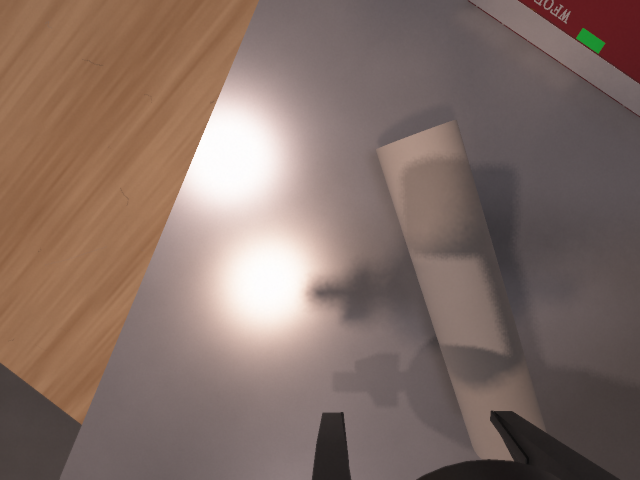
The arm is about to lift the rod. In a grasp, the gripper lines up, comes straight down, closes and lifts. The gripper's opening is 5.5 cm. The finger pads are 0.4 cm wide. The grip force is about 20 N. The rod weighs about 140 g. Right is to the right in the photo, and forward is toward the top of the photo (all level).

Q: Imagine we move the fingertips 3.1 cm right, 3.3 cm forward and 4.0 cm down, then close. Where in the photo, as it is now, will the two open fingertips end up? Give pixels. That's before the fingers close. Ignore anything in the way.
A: (405, 297) and (523, 297)

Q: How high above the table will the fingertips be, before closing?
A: 1.9 cm

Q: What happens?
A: It's held firmly, and lifts cleanly.

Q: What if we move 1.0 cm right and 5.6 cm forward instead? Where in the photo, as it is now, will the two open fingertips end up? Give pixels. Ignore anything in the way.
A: (374, 271) and (530, 270)

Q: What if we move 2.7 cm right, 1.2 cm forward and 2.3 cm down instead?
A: (403, 356) and (530, 356)

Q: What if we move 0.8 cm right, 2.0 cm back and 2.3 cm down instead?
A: (357, 424) and (481, 423)

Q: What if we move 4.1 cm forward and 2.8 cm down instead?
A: (340, 288) and (467, 287)

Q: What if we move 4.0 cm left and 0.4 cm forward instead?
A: (236, 406) and (384, 405)

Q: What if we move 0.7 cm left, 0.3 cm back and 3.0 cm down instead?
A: (323, 381) and (443, 381)

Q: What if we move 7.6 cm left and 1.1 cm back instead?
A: (142, 444) and (287, 443)
